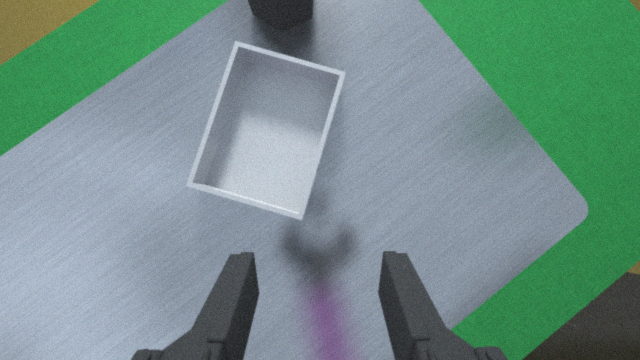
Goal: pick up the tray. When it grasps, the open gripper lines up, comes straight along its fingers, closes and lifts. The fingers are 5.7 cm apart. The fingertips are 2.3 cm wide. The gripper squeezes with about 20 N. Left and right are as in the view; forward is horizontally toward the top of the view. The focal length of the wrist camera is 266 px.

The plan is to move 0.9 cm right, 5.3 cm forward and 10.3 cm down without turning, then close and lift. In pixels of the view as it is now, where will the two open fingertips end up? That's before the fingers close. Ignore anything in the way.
[296, 179] and [361, 179]

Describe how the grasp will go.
It's held firmly, and lifts cleanly.

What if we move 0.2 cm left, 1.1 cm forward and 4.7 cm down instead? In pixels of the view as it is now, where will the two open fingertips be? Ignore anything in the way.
[270, 237] and [359, 236]

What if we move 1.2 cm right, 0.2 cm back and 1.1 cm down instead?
[286, 272] and [399, 271]

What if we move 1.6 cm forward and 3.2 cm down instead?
[270, 231] and [367, 231]

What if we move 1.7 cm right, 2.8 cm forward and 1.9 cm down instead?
[297, 212] and [402, 211]

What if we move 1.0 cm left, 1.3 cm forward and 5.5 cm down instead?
[261, 231] and [346, 231]

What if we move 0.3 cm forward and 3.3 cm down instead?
[270, 254] and [367, 253]

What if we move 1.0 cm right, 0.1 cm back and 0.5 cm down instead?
[280, 272] and [398, 271]

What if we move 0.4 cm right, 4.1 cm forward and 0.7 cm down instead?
[269, 186] and [383, 186]
